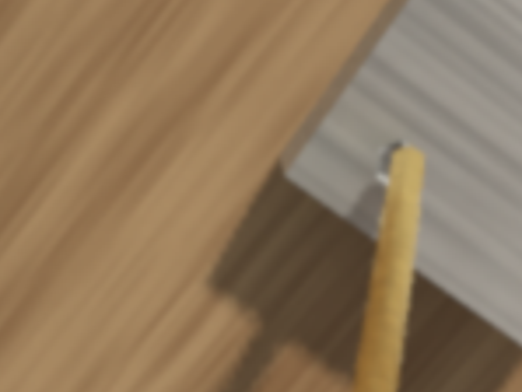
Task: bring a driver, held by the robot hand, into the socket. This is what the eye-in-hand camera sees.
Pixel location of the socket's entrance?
(398, 164)
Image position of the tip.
(408, 160)
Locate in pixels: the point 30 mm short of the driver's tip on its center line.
(383, 328)
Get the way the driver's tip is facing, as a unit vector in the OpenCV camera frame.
[0.14, -0.65, 0.74]
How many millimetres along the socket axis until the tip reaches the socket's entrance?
Can't tell exactly from nearly end-on: about 0 to 10 mm. A side view would settle it.
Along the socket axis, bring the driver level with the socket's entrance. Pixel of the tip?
(405, 155)
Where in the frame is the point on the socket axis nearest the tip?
(401, 170)
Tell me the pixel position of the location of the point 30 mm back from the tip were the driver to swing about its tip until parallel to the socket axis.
(453, 230)
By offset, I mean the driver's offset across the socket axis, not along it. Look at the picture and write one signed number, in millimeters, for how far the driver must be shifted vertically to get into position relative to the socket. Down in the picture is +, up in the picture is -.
+0.9 mm
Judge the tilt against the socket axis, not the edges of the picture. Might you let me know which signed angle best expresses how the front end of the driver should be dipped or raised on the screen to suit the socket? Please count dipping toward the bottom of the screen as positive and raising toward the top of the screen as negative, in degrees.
+17°
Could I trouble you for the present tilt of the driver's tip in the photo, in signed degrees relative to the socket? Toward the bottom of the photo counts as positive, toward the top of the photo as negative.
-17°
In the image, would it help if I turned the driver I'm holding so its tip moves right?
No
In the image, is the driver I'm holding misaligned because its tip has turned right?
Yes
